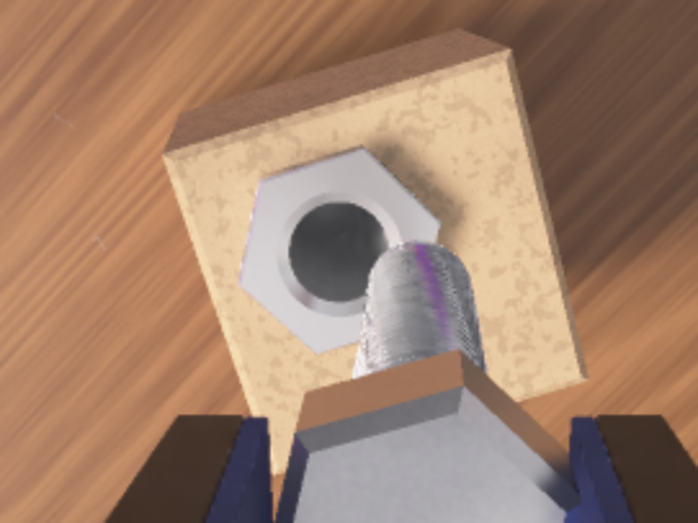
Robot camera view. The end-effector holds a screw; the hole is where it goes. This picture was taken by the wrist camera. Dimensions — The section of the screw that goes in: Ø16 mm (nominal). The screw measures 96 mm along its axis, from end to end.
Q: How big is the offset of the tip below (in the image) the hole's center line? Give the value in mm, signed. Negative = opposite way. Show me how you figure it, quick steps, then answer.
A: Tip at (420,291), hole at (340,255)
Gap along the axis ≈ 28.5 mm
Pushed straight in, it lands at (401,252)
Its miss has a component of 1.5 px toward the top of the picture
Scale that way ≈ 5.96 px/mm
Offset = 1.5 / 5.96 = 0.3 mm
=> -0.3
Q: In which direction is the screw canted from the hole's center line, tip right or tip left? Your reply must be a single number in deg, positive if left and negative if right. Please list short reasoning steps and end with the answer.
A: Tip at (420,291)
50 mm back along its center line: (420,390)
If it were straight, that would be at (469,391)
The difference has a component of 48.5 px left
At about 8.64 px/mm, that's 48.5 / 8.64 = 5.6 mm
Its tail end leans asin(5.6 / 50) = 6° that way, so its tip points right
=> -6
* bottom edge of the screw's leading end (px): (420,338)
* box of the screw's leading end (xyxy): [372, 243, 468, 338]
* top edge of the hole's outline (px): (338,203)
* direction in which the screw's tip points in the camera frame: [0.00, -0.38, 0.93]
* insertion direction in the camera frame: [-0.11, -0.38, 0.92]
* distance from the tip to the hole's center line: 10.3 mm
